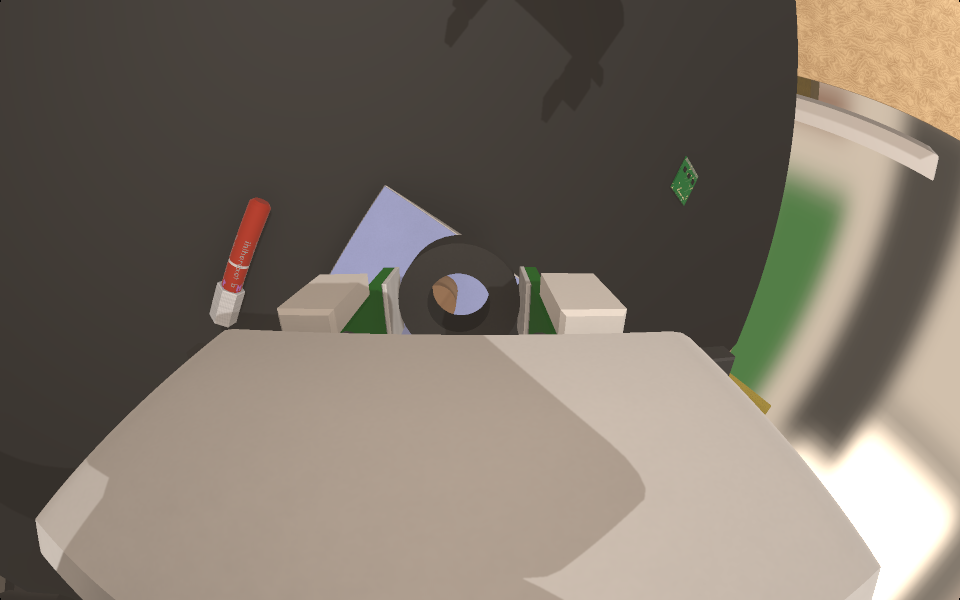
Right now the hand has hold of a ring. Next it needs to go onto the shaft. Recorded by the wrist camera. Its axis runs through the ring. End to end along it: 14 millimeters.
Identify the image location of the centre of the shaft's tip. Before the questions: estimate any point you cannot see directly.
(436, 304)
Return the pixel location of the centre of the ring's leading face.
(460, 289)
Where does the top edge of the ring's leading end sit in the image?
(459, 234)
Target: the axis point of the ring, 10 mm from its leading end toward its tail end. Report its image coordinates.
(459, 299)
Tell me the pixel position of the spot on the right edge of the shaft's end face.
(455, 304)
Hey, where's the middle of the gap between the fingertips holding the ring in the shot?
(459, 297)
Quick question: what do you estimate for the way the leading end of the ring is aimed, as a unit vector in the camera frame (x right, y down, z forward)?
[0.00, -0.37, 0.93]
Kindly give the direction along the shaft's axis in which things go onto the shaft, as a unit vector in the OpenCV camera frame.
[-0.04, -0.21, 0.98]
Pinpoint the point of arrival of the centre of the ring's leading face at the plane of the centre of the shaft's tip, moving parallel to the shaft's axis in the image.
(462, 273)
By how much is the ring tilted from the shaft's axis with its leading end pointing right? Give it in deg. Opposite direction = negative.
2
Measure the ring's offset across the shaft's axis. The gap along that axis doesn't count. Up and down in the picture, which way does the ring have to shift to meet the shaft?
Down
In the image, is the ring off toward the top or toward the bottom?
Top
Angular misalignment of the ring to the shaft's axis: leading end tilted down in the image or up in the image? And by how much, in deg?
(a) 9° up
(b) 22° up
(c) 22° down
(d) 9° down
a
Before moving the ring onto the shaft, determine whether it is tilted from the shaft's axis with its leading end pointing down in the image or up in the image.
Up
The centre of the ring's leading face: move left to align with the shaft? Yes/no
Yes
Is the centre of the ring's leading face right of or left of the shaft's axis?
Right
